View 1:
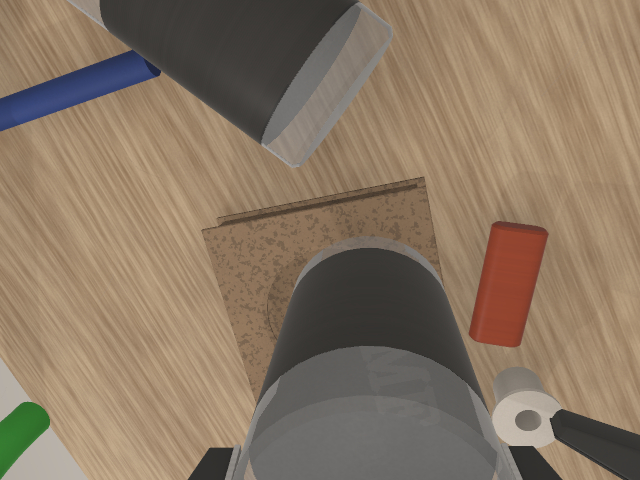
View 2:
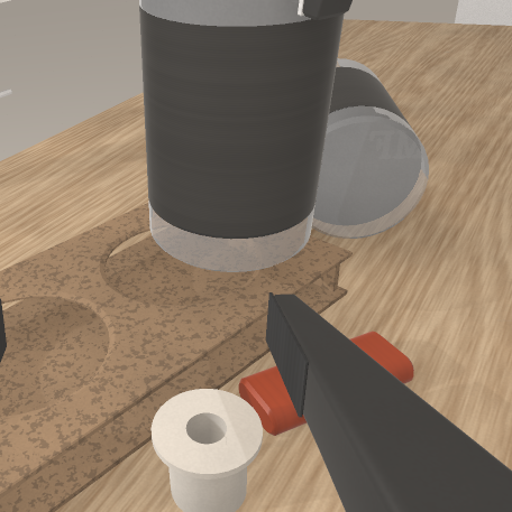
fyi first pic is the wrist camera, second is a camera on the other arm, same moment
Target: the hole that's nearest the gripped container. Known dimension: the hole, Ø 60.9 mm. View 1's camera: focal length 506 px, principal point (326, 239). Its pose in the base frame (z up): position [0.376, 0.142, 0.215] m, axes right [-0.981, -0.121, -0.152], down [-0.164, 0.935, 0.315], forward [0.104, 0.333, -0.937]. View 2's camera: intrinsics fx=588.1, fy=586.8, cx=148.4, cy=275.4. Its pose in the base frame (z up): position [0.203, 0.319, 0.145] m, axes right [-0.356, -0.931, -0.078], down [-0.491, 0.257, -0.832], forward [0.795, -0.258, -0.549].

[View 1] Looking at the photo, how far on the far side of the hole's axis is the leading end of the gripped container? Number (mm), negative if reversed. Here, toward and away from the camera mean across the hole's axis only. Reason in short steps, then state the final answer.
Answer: View 1: leading end at (368, 306), hole at (335, 315)
View 2: leading end at (229, 227), hole at (180, 258)
Let g be the gap along the axis, d the offset away from view 1's camera, and s the offset to the right in view 1
s ≈ 12.2 mm
In view 1 it looks -7.0 mm out along the axis: 0.47 g + 0.88 d - 0.05 s = -7.0
In view 2 it looks 10.3 mm out along the axis: 0.85 g - 0.16 d - 0.5 s = 10.3
Solving: g = 16.3 mm, d = -16.0 mm
So: -16.0
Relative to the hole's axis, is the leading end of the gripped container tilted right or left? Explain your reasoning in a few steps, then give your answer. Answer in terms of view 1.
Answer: Leading end at (368, 306)
50 mm back along its center line: (369, 382)
If it were straight, that would be at (355, 381)
The difference has a component of 13.7 px right
At about 3.43 px/mm, that's 13.7 / 3.43 = 4.0 mm
Its rear end leans asin(4.0 / 50) = 5° that way, so its leading end points left
So: left
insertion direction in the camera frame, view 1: [0.15, -0.31, 0.94]
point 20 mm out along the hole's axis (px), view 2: (177, 213)
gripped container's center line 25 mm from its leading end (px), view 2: (232, 167)
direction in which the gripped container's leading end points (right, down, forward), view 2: [0.04, 0.79, 0.61]
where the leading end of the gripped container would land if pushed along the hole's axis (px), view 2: (229, 264)
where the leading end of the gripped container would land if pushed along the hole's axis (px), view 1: (371, 289)
